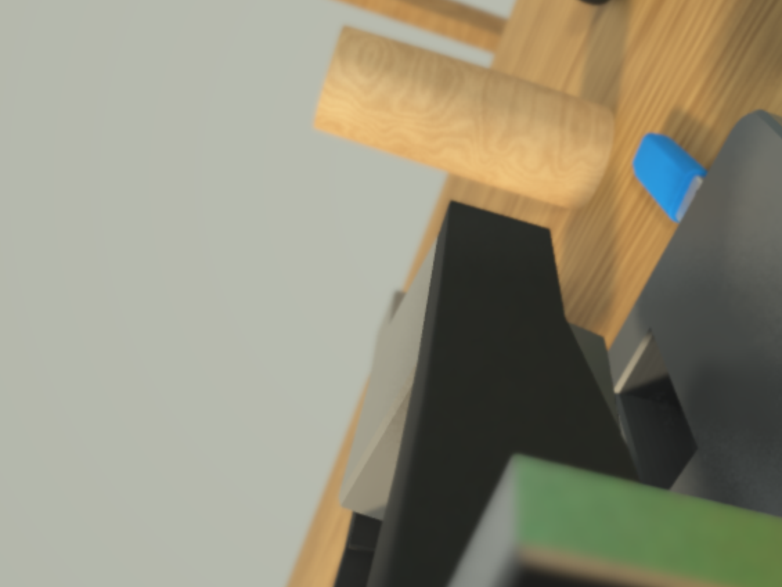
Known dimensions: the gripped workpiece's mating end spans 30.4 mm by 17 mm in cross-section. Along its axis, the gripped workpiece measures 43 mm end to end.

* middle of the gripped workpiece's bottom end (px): (596, 417)
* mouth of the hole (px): (649, 416)
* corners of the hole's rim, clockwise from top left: (649, 332), (694, 447), (649, 512), (614, 392)
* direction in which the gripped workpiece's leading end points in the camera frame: [0.89, 0.41, 0.20]
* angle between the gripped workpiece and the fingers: 90.9 degrees
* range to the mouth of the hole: 15.8 cm
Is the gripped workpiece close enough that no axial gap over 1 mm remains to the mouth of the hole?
no
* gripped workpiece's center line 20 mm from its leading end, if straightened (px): (504, 397)
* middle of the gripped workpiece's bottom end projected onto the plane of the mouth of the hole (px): (654, 429)
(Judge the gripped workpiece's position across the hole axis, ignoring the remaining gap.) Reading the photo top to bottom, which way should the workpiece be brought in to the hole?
Toward the top
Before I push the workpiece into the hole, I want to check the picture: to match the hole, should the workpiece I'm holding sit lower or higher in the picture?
higher
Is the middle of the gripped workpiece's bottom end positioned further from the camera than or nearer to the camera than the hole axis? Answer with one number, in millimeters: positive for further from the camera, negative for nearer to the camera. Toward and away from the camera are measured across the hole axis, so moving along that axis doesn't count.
-3
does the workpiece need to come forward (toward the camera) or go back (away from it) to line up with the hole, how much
back, 3 mm
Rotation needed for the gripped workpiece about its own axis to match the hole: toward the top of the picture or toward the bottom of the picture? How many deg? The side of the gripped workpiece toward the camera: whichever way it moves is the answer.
1.2 degrees up
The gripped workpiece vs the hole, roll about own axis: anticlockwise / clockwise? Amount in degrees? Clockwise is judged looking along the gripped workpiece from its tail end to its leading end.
1.2 degrees clockwise
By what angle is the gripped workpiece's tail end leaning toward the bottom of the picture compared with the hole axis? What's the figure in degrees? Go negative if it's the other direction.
-8.0
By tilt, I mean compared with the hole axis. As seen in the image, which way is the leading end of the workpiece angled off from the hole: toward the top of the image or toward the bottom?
bottom
